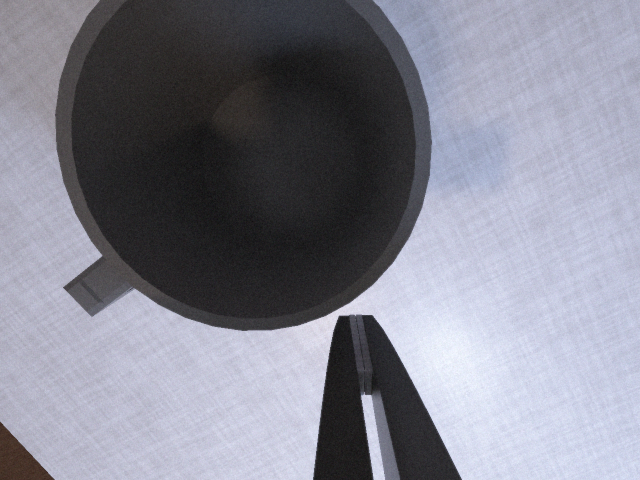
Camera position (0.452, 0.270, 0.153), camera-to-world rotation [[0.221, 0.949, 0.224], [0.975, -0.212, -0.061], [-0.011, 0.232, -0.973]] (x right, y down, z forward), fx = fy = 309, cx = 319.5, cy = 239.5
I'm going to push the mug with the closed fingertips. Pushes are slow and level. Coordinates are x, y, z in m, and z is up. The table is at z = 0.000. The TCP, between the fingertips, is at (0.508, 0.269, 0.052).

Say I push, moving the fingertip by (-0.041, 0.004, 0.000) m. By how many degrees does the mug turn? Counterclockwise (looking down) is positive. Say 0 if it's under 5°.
16
